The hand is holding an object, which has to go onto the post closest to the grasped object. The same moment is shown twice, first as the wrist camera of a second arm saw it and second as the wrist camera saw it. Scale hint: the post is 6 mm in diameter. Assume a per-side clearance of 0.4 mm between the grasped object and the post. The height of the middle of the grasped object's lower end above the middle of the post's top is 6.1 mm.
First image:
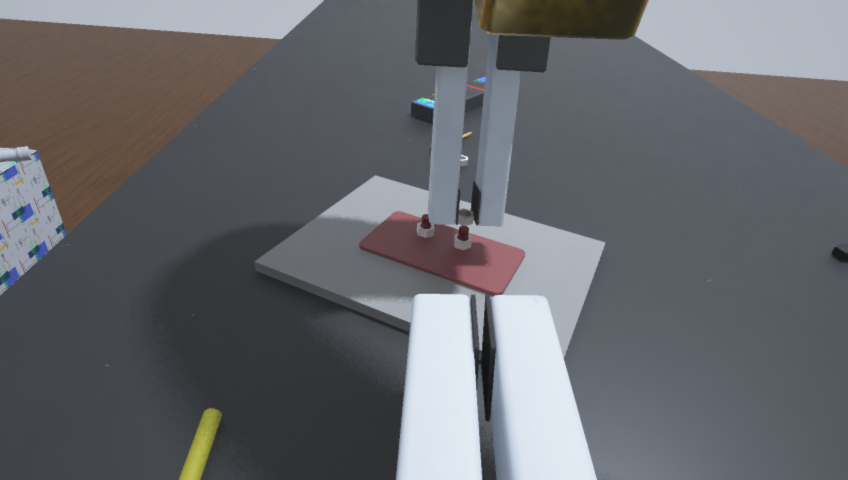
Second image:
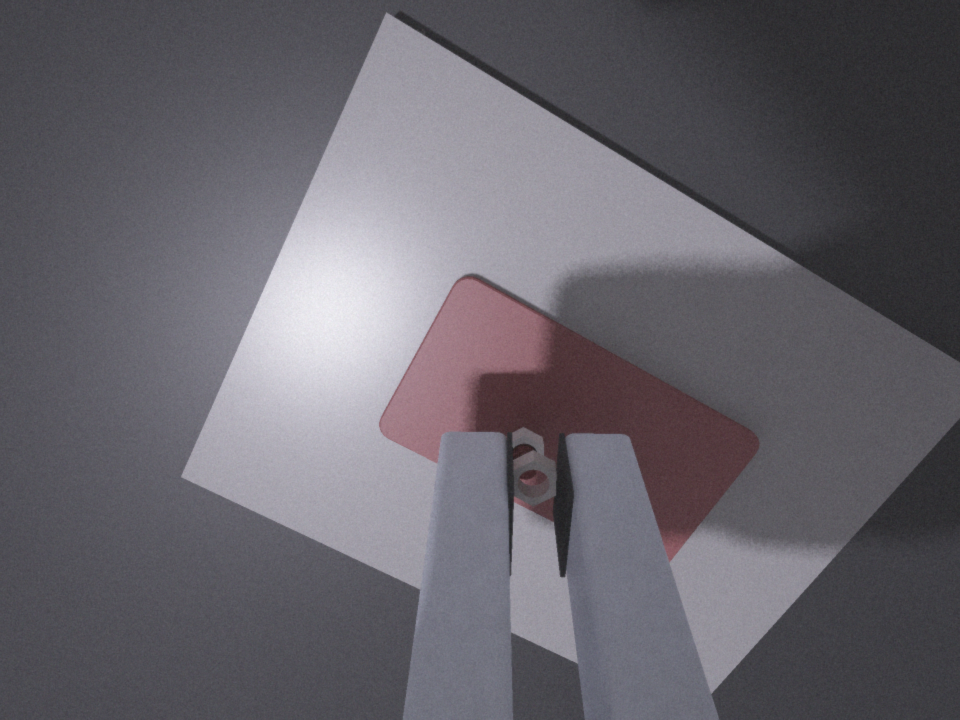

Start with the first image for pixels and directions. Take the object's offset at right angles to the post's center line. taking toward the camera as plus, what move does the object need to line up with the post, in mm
-2.9 mm
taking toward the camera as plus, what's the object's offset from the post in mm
+2.9 mm
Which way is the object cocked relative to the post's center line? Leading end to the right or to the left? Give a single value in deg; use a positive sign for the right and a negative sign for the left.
-2
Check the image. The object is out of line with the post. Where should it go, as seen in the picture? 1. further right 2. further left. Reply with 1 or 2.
1
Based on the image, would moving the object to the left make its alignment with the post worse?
Yes
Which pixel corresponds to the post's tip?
x=464, y=228
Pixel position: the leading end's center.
x=463, y=221
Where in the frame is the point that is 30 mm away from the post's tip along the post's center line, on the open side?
x=470, y=180
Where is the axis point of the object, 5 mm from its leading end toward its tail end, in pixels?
x=464, y=213
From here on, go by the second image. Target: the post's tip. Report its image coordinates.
x=525, y=469
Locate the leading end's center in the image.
x=532, y=471
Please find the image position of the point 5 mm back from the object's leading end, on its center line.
x=533, y=483
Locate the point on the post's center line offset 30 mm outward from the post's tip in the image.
x=533, y=548
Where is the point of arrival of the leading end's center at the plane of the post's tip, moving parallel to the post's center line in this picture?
x=531, y=459
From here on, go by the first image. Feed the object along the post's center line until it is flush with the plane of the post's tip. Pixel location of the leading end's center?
x=462, y=230
